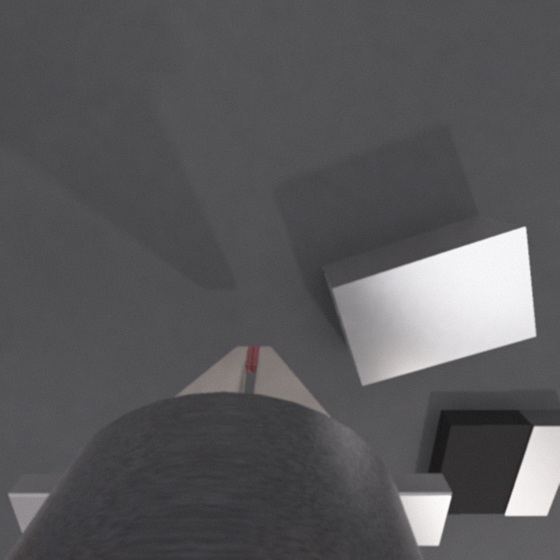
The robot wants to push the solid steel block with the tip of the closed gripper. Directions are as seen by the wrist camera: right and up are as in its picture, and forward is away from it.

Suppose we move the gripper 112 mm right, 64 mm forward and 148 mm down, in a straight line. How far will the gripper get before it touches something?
All the way
